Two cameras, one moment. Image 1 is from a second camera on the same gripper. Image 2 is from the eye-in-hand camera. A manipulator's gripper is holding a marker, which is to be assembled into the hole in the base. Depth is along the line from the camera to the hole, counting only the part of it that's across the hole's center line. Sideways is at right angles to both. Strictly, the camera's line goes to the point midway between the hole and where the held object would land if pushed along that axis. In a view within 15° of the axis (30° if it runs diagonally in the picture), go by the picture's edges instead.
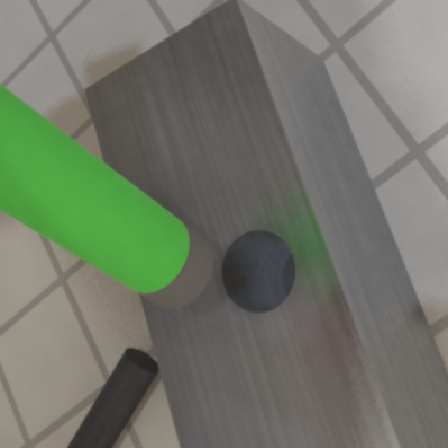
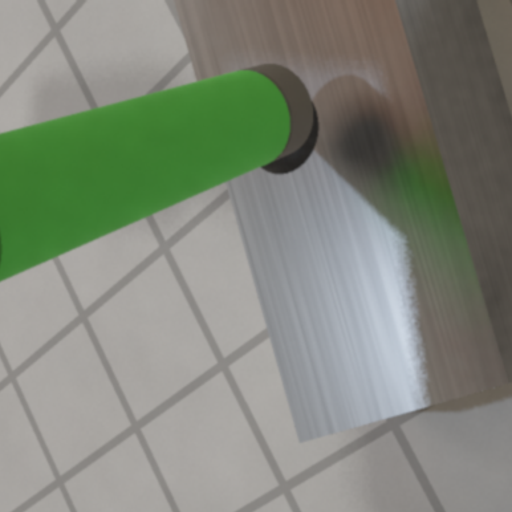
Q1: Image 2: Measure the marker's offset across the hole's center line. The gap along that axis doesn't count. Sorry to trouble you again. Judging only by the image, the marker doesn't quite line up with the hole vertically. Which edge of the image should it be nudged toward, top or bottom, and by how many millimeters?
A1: Bottom, 3.3 mm
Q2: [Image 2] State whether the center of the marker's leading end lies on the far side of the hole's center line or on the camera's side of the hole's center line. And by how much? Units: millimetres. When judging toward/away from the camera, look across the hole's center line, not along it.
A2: camera's side, 8.4 mm
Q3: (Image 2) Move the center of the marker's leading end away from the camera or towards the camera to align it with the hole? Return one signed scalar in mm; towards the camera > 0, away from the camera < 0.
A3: -8.4
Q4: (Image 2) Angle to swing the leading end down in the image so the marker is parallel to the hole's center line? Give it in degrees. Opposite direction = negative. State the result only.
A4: 17
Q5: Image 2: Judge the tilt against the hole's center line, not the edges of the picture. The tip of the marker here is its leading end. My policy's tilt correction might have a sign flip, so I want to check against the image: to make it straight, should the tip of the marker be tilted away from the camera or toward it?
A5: The tip should be tilted toward the camera.
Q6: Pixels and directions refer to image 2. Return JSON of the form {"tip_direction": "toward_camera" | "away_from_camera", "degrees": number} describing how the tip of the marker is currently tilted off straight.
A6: {"tip_direction": "away_from_camera", "degrees": 8}
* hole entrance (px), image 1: (257, 271)
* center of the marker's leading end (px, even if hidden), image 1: (181, 272)
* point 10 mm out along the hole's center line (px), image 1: (234, 268)
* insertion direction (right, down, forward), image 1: [0.54, 0.17, 0.83]
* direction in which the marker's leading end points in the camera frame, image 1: [0.55, 0.46, 0.70]
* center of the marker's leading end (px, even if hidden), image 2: (275, 109)
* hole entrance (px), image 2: (281, 129)
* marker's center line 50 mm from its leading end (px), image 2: (95, 173)
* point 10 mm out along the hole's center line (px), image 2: (252, 122)
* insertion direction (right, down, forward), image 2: [0.50, -0.10, 0.86]
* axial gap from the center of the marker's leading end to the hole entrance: 15.5 mm
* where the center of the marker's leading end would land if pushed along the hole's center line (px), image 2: (320, 122)
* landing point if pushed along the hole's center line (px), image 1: (220, 275)
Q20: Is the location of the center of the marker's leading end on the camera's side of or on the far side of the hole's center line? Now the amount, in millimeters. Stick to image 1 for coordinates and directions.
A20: far side, 8.8 mm
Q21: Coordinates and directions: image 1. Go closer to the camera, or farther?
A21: Closer.
